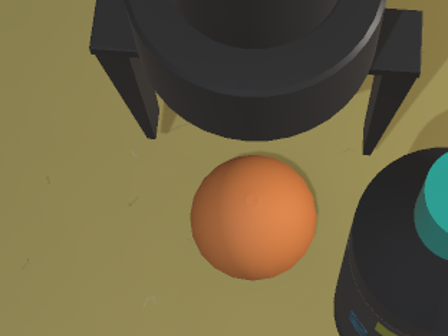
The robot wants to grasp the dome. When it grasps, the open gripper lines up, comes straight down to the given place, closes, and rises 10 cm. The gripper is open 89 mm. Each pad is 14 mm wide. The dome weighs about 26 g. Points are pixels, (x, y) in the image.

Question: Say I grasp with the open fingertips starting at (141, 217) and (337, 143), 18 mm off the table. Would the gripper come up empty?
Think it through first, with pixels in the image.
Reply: Way in: clear.
The fingers overlap it by 9 mm from their tips.
They meet a corner or a slope.
That's too steep for friction to hold.
Answer: Yes
